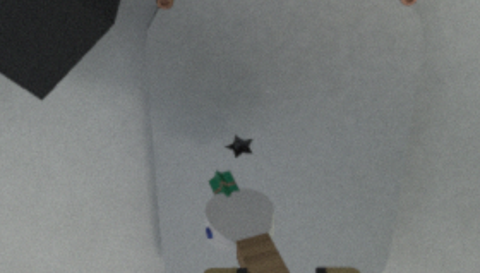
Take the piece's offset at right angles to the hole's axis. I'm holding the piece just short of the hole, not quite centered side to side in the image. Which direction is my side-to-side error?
Leftward.
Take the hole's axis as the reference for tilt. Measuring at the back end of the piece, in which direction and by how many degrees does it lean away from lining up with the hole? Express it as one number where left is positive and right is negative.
-16.0°
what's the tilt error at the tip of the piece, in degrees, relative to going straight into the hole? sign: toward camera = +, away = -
-2.3°
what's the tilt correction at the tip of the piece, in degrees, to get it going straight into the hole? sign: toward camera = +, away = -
+2.3°
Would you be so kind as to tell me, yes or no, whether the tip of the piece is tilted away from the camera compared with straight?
Yes
